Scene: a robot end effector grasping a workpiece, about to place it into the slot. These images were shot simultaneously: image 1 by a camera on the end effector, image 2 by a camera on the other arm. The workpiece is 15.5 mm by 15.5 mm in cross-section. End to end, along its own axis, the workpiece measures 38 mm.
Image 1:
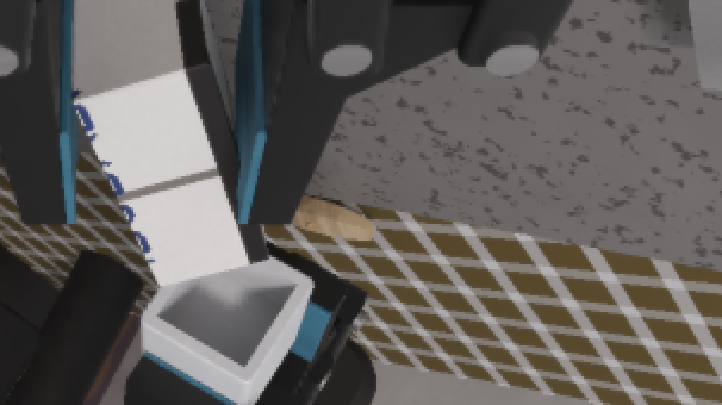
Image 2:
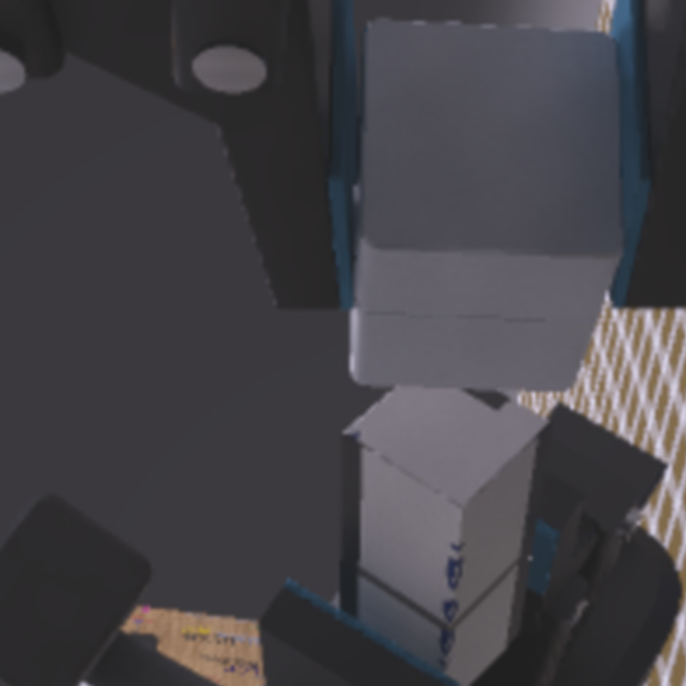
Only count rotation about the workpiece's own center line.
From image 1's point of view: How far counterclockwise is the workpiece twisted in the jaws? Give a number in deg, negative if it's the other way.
+5.2
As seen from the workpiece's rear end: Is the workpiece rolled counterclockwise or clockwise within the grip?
counterclockwise
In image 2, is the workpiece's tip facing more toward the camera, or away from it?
toward
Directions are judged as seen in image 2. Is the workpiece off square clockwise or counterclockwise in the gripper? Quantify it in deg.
5.2° clockwise
